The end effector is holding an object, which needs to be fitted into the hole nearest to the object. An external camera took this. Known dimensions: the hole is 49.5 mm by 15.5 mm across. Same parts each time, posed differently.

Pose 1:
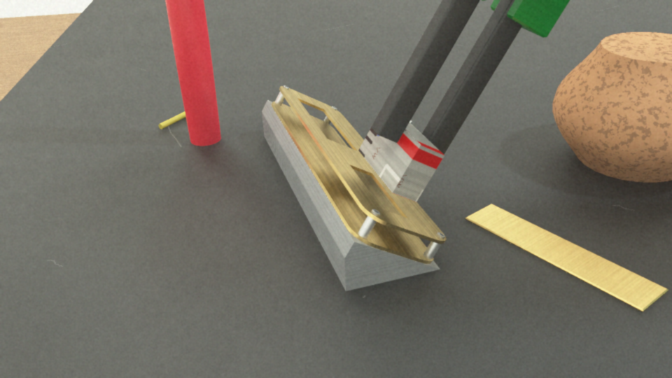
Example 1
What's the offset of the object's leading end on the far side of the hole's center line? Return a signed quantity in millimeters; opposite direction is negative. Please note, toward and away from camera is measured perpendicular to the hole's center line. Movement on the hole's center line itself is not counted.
0

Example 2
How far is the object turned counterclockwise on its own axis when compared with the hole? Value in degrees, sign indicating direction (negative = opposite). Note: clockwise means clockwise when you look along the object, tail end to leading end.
0

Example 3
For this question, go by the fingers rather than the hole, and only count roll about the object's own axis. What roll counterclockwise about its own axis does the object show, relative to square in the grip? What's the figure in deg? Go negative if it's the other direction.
0

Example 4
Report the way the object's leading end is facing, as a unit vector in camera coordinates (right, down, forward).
[-0.47, 0.83, 0.29]

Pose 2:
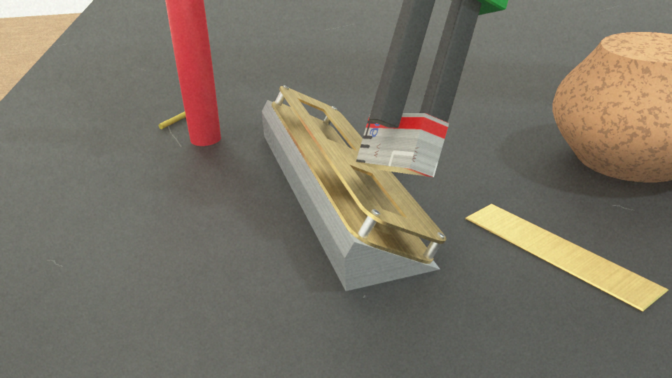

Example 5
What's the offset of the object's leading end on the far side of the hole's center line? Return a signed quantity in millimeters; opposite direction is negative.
-6

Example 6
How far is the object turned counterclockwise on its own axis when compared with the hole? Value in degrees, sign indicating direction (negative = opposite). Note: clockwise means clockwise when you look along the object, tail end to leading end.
2

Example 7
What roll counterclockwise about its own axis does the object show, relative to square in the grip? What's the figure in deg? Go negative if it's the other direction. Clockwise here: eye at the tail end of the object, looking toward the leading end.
0

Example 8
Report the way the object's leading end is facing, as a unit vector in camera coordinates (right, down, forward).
[-0.28, 0.96, -0.04]

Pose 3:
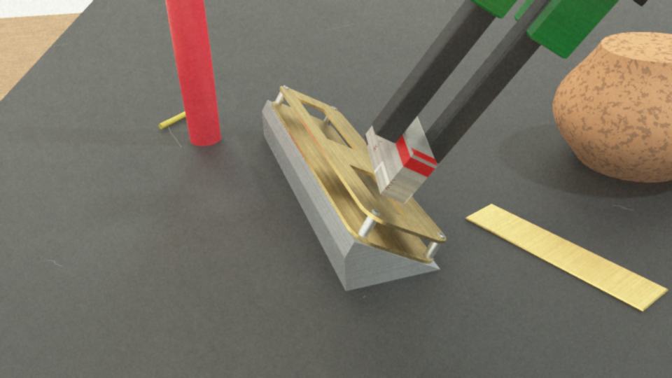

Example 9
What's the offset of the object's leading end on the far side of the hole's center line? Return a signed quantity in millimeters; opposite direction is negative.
2

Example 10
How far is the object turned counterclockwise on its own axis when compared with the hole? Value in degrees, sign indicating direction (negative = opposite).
-4

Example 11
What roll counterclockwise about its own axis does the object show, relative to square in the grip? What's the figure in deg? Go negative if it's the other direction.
-1

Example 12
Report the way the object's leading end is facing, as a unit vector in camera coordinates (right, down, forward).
[-0.53, 0.69, 0.49]

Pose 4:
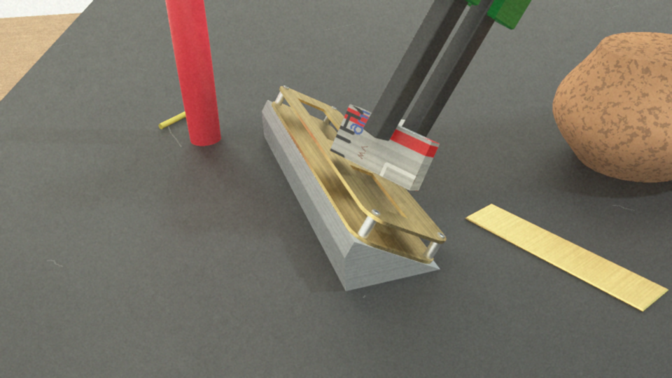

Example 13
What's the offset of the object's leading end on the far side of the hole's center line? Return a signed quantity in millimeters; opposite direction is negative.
7

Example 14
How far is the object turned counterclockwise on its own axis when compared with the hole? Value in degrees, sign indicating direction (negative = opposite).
39

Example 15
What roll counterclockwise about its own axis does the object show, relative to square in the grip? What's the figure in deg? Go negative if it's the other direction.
13

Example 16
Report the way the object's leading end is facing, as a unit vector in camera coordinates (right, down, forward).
[-0.39, 0.90, 0.17]

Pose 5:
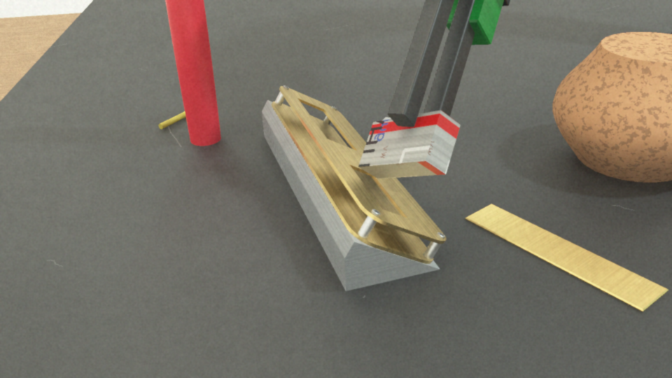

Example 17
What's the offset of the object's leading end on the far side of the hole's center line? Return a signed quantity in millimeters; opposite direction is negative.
-7

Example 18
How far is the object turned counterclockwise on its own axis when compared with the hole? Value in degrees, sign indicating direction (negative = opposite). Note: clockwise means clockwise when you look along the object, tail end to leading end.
5

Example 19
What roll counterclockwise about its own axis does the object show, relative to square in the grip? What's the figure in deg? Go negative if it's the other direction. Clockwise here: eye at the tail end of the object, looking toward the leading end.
-19

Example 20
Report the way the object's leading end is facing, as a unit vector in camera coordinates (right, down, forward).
[-0.31, 0.91, -0.27]
